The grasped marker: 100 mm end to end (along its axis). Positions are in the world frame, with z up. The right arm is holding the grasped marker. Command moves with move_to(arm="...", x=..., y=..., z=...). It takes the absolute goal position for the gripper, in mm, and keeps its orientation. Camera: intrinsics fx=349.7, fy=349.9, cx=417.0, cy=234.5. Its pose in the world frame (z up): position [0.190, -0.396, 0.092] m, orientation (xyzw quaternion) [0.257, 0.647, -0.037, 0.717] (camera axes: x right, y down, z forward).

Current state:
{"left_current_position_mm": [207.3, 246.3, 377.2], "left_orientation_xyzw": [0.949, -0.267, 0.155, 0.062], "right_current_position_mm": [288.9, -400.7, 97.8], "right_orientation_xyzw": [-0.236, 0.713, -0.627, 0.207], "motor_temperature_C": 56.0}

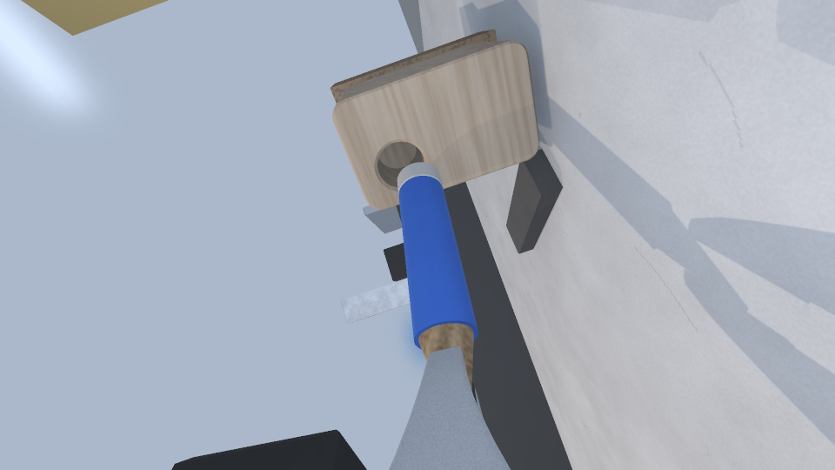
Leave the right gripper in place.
move_to(arm="right", x=288.9, y=-400.7, z=97.8)
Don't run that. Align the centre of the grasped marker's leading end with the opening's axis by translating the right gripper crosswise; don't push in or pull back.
move_to(arm="right", x=283.9, y=-404.4, z=102.9)
